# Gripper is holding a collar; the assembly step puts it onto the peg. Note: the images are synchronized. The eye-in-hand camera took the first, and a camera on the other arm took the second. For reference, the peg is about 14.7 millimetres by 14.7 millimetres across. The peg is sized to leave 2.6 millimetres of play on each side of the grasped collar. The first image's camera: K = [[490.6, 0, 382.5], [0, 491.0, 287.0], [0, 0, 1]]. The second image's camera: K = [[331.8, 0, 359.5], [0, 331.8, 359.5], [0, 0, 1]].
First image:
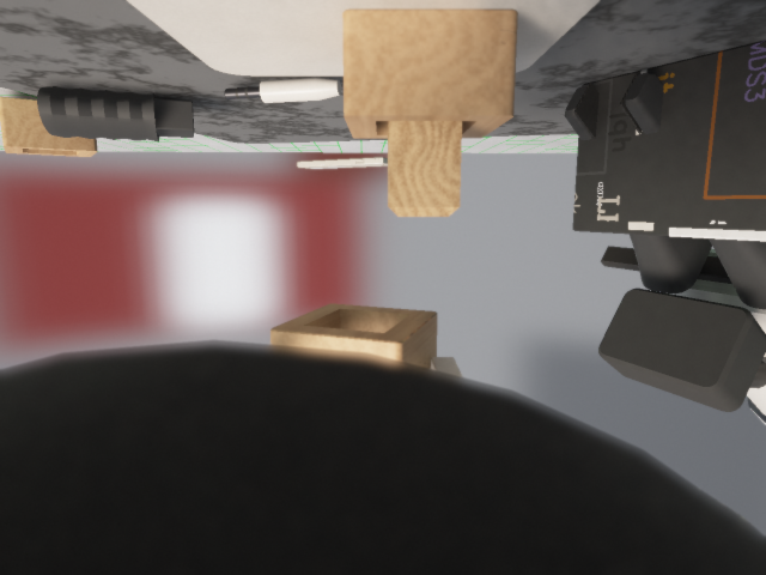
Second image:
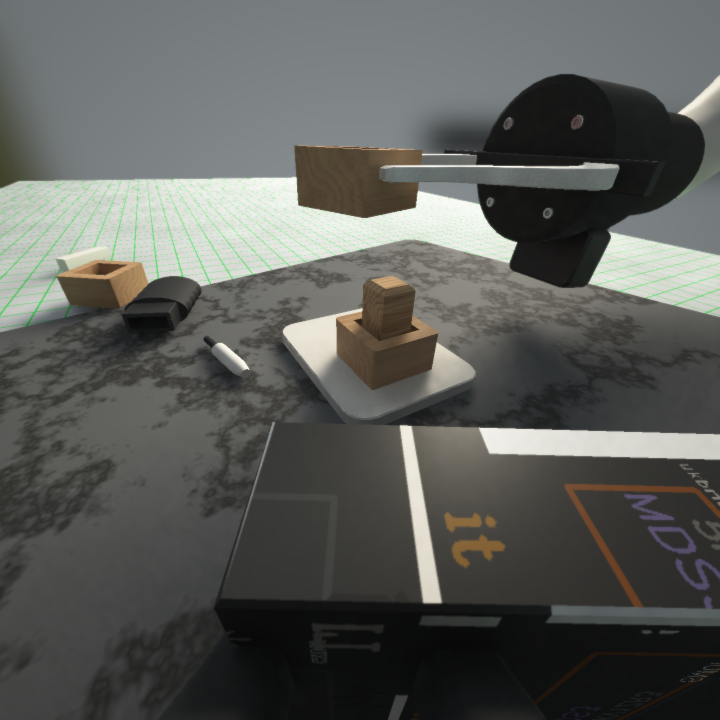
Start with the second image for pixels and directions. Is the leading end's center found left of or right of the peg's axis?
left
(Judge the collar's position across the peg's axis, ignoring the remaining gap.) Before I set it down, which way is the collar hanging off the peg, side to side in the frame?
Left
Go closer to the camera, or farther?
Closer.
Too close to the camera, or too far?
Too far.
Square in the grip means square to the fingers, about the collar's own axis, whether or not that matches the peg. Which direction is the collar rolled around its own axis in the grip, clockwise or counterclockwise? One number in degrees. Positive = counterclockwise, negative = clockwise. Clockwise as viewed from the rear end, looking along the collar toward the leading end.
+20
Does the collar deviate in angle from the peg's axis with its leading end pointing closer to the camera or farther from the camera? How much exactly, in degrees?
0°
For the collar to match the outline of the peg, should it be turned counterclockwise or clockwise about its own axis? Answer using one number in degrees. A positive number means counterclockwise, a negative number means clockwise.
-20
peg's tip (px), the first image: (421, 215)
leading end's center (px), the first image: (359, 319)
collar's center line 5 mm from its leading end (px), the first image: (360, 339)
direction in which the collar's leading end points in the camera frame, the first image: [0.00, -0.99, -0.17]
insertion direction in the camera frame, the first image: [0.00, -0.99, -0.17]
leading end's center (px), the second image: (358, 206)
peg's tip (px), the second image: (389, 282)
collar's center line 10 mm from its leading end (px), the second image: (358, 175)
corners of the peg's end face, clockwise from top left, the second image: (370, 279), (392, 275), (409, 284), (385, 289)
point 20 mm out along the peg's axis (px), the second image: (394, 227)
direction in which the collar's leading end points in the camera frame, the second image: [-0.03, 0.83, 0.55]
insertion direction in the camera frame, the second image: [-0.03, 0.83, 0.55]
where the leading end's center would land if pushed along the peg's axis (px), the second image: (356, 273)
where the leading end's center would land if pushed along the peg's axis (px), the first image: (359, 215)
